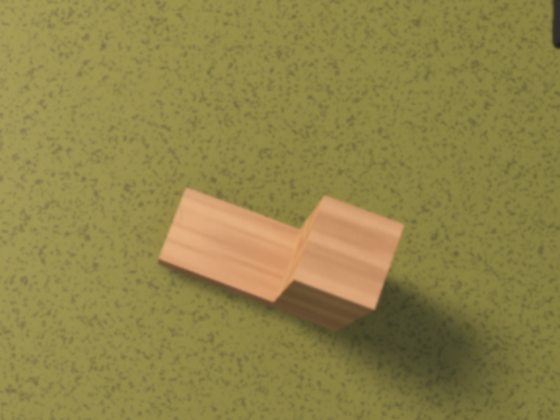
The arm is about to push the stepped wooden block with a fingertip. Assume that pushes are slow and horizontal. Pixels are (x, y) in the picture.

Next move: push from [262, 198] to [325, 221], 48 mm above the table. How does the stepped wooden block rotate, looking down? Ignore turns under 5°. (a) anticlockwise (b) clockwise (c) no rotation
b
